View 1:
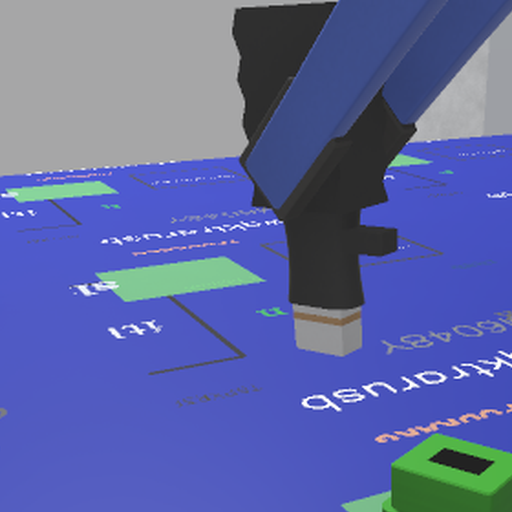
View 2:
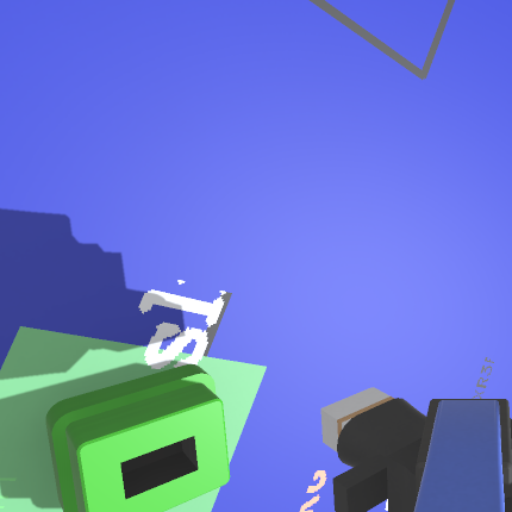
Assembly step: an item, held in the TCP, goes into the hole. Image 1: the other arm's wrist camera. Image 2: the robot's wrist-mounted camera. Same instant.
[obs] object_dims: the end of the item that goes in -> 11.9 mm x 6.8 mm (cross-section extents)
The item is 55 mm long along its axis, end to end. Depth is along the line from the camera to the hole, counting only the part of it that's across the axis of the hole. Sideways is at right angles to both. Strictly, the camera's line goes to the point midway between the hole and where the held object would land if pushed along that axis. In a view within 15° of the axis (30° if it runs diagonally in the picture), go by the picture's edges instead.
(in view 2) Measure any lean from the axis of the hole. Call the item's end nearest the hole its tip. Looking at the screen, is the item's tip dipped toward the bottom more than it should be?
Yes
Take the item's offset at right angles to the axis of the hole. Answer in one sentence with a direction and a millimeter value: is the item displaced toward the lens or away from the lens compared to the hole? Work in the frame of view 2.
It is displaced 7.6 mm away from the lens.
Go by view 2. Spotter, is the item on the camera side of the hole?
No
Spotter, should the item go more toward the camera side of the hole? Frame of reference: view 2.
Yes
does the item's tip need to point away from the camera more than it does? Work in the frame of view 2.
yes
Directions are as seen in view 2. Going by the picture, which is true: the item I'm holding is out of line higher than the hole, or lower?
higher
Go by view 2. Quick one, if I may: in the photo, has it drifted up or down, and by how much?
Up, 27.9 mm
